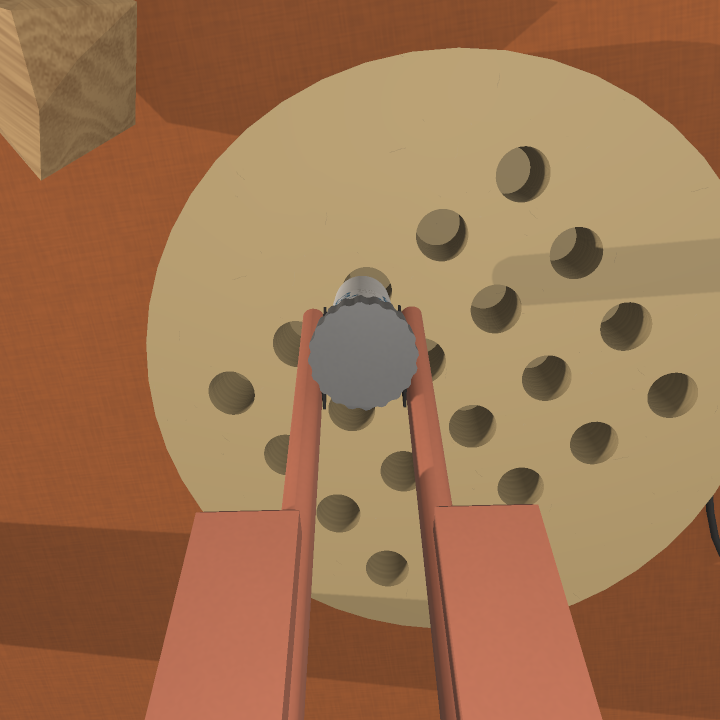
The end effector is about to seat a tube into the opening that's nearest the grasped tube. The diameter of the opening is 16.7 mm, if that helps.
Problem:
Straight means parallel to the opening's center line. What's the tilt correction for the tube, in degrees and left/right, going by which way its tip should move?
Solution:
4° right
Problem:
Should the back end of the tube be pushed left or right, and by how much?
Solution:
Left, 4°
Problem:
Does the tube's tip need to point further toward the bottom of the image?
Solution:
No
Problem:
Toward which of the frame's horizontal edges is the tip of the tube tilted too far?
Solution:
Toward the bottom edge
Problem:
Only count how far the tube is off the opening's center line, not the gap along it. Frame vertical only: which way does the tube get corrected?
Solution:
Toward the bottom
